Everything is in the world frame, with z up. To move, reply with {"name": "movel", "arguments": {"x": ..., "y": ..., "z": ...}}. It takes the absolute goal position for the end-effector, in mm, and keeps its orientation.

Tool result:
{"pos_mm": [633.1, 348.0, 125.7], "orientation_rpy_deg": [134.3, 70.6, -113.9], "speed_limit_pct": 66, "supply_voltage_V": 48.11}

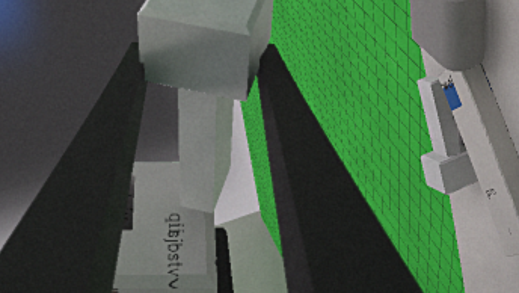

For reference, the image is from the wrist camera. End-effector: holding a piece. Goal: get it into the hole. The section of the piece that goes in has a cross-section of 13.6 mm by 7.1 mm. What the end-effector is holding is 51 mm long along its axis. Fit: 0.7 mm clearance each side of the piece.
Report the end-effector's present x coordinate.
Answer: 633.1 mm
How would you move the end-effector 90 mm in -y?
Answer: {"name": "movel", "arguments": {"x": 633.1, "y": 258.0, "z": 125.7}}
